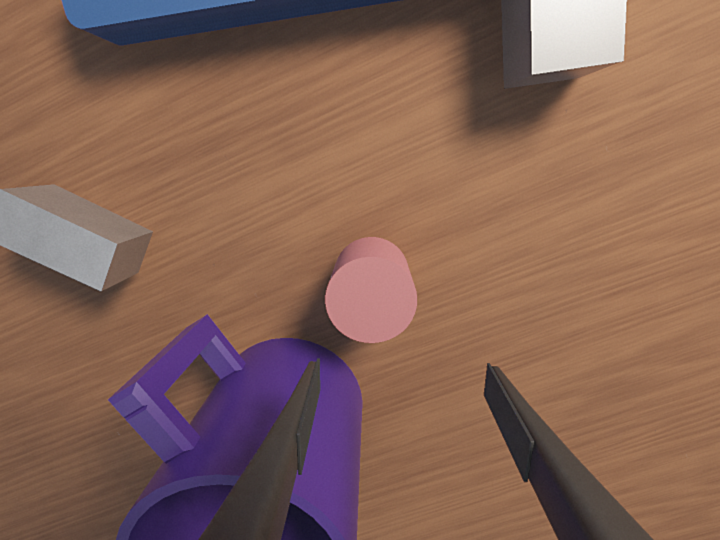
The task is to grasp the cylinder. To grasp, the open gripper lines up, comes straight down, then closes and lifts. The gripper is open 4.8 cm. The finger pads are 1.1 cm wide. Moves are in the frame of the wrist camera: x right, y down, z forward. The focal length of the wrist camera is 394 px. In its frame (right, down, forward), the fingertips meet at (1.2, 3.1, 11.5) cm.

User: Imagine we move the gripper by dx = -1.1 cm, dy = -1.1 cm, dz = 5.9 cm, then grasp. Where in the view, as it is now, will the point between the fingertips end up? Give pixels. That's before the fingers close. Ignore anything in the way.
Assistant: (363, 315)

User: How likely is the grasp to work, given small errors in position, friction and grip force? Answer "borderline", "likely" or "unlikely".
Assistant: borderline
